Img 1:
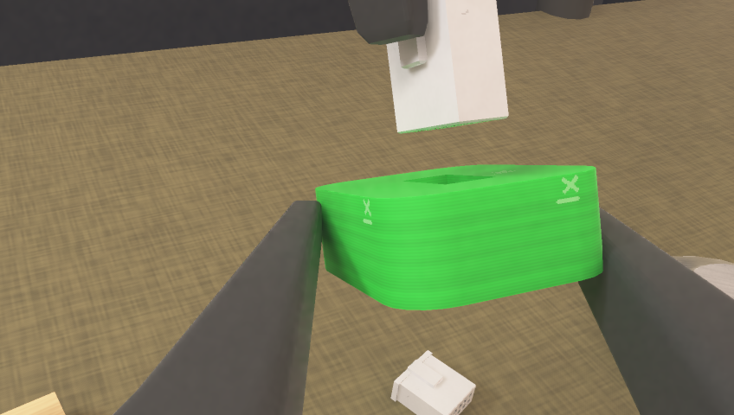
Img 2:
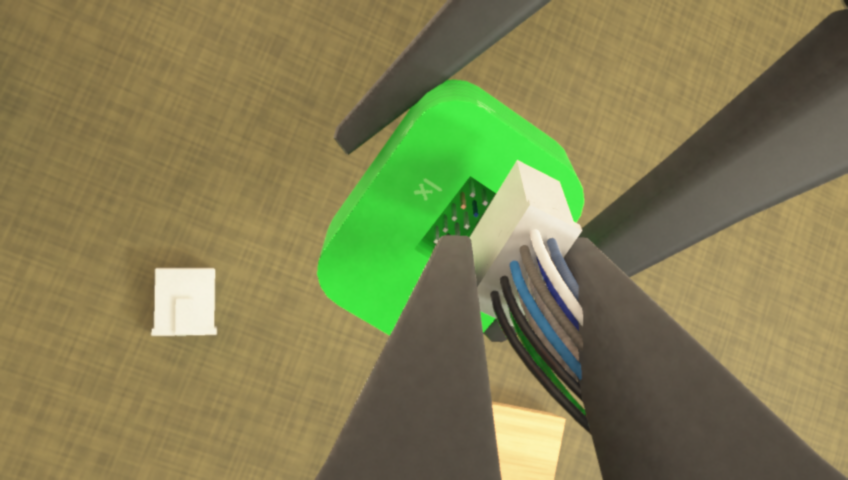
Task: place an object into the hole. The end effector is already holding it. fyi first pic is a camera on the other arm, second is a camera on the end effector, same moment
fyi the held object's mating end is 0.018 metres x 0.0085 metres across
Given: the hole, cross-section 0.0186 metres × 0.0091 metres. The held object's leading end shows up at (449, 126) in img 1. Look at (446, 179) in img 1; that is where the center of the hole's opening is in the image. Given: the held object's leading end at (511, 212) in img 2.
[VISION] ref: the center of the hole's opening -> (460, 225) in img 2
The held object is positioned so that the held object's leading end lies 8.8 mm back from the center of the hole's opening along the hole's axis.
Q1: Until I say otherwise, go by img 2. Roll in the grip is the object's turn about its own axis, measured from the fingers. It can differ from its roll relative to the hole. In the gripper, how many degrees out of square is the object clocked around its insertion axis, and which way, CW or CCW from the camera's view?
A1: 27° CW
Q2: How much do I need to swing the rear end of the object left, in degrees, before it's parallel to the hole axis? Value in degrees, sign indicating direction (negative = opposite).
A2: -1
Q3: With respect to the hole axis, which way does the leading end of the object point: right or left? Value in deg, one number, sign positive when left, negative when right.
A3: -1
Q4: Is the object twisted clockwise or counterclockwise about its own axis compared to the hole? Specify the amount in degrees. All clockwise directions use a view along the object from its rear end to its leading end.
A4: Counterclockwise, 7°
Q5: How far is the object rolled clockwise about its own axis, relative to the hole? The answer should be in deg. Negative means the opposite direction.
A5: -7
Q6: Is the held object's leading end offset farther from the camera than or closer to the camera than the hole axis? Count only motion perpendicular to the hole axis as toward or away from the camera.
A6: Closer
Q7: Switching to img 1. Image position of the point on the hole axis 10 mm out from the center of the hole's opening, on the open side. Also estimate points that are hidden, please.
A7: (439, 120)
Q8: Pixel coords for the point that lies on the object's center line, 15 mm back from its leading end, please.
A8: (438, 27)
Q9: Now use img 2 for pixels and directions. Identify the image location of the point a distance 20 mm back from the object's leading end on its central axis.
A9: (521, 265)
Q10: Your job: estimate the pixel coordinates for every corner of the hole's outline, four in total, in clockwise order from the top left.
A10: (470, 175), (509, 201), (451, 272), (413, 249)
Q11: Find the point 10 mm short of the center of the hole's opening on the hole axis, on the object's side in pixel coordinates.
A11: (462, 248)
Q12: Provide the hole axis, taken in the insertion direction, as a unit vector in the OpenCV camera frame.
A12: [0.01, -0.43, 0.90]
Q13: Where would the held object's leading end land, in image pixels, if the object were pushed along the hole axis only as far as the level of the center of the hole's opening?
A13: (507, 193)
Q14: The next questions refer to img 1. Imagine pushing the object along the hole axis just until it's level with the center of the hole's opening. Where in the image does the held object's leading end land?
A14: (455, 183)
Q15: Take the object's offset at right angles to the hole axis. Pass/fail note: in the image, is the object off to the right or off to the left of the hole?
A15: Off to the right
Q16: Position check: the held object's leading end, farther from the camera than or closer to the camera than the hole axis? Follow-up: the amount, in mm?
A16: Closer, 10.8 mm
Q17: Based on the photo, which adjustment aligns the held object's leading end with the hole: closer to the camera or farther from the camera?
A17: Farther
